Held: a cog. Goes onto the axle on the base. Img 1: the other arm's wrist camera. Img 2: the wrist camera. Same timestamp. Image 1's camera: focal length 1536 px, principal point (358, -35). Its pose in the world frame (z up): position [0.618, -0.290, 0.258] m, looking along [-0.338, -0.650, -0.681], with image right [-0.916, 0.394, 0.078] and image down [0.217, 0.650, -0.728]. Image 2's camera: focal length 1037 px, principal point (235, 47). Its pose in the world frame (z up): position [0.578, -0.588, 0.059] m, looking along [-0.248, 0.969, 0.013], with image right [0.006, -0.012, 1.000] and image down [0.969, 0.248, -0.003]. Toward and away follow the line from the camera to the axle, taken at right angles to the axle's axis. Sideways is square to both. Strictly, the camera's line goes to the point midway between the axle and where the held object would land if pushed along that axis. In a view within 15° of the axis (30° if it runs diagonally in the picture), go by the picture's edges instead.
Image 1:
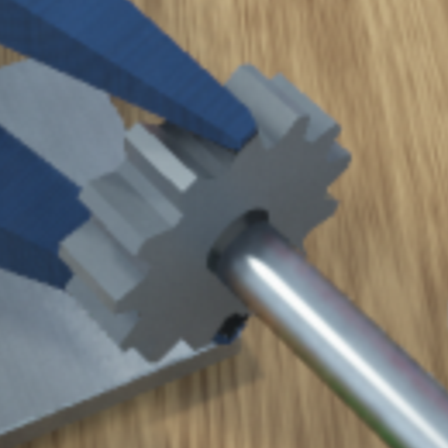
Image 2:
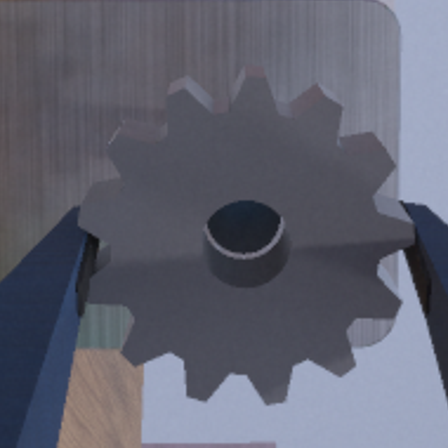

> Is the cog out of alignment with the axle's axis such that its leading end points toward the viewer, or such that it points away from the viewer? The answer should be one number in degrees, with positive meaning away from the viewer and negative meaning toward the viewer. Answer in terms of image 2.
0

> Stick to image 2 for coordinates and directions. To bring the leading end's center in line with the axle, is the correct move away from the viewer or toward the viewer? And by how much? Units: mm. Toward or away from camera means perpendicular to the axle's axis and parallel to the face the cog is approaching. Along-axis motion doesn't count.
Away, 0.5 mm
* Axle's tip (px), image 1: (244, 251)
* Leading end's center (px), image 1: (238, 241)
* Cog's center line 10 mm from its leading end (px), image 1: (197, 202)
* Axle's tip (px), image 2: (243, 217)
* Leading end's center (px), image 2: (243, 218)
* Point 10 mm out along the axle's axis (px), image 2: (244, 235)
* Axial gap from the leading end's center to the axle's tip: 2.1 mm
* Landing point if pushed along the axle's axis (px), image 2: (243, 215)
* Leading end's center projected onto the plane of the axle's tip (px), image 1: (247, 249)
